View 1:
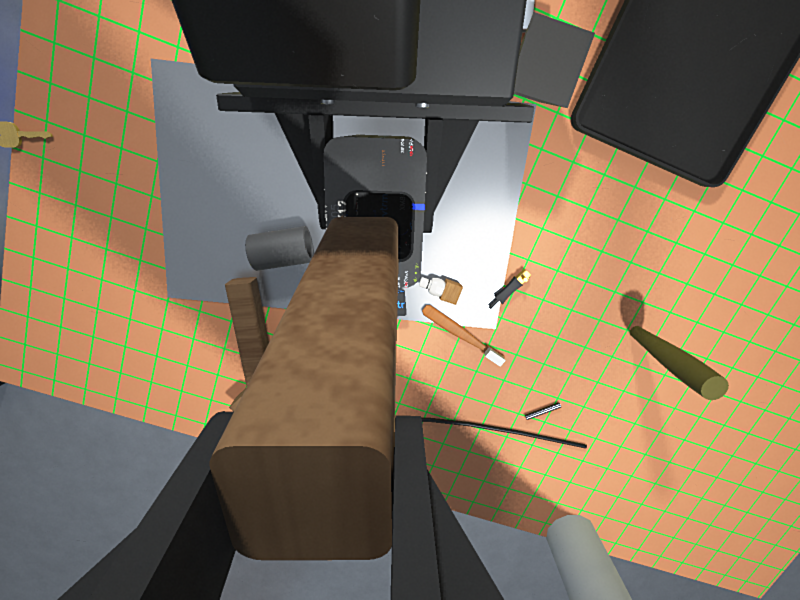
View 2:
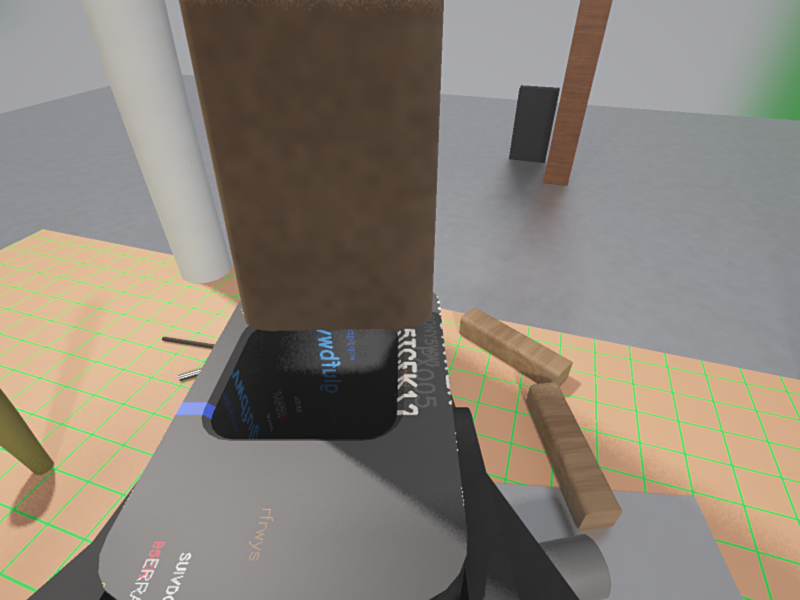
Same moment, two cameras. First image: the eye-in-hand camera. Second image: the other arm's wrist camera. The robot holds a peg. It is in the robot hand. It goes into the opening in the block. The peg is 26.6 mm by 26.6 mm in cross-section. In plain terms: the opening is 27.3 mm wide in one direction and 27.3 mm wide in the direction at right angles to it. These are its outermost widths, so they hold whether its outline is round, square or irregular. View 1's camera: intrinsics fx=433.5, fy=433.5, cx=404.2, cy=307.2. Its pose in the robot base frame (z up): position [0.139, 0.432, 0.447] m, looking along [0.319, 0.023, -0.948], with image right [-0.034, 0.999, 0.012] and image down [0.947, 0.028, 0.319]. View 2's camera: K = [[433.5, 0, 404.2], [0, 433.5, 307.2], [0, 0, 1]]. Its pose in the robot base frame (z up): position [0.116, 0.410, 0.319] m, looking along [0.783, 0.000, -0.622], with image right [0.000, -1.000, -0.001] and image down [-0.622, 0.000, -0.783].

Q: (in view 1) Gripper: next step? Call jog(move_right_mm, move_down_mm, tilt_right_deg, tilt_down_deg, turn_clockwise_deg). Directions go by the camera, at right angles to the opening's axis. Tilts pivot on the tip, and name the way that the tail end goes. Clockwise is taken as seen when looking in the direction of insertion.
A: jog(5.3, -6.6, 0, -5, 2)
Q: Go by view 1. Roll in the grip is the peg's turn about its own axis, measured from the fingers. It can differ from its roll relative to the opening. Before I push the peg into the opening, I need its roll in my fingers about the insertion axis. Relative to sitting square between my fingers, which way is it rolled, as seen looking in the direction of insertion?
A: Counterclockwise
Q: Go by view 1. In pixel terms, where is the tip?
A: (364, 250)
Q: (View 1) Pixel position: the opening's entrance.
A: (378, 227)
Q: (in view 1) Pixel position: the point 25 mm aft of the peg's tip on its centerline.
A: (358, 275)
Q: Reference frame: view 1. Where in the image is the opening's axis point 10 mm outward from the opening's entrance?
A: (377, 232)
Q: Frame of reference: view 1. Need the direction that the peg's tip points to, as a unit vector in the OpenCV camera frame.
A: [0.00, -0.47, 0.88]
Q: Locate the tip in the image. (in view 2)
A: (345, 285)
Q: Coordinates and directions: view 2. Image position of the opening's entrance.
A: (314, 367)
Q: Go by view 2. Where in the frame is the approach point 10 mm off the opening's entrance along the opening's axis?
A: (306, 317)
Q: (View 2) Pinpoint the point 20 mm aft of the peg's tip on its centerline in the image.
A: (335, 156)
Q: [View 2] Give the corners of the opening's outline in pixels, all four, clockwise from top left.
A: (254, 318), (399, 318), (396, 434), (198, 434)
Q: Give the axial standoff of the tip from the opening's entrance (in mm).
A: 11.4
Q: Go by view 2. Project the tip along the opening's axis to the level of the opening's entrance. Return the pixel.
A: (350, 341)
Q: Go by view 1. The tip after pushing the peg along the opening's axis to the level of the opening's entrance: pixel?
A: (366, 243)
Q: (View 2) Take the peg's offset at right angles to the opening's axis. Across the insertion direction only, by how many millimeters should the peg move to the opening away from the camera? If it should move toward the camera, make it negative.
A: -5.5 mm
